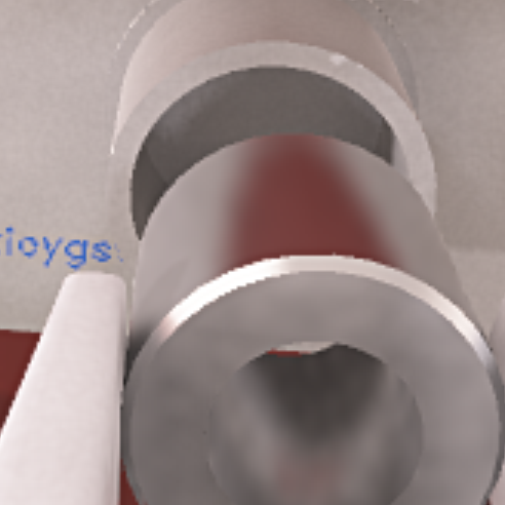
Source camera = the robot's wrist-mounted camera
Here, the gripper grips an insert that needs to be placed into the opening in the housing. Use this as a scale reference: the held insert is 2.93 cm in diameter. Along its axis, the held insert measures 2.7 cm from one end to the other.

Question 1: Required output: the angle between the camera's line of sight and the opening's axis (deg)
26°
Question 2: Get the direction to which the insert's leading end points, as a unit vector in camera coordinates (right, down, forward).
[0.02, -0.26, 0.96]
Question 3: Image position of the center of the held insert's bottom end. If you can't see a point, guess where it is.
(290, 278)
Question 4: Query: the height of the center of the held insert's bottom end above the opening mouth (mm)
17.6 mm
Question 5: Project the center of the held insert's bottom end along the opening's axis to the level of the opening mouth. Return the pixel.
(279, 198)
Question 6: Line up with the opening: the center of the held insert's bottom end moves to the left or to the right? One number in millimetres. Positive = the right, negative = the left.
-1.0
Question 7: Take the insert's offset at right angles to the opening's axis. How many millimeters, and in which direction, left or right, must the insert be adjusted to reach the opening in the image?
1.0 mm, left
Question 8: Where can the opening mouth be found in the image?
(270, 198)
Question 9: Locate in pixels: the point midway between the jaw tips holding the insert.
(308, 321)
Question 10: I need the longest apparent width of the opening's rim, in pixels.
281 px
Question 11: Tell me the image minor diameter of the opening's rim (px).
254 px
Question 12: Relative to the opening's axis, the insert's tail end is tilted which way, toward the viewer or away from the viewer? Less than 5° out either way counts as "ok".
ok
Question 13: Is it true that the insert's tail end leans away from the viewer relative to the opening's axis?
no
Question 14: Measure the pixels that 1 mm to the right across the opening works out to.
9.3
